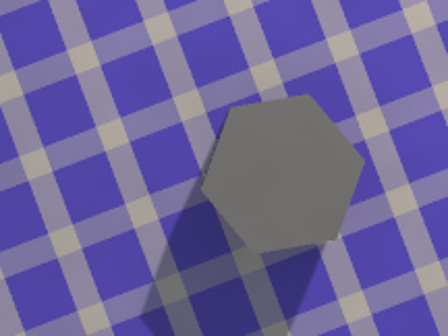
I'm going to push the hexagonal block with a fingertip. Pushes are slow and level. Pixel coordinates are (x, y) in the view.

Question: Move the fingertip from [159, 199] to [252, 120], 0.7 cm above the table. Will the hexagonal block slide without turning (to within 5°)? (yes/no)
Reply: no
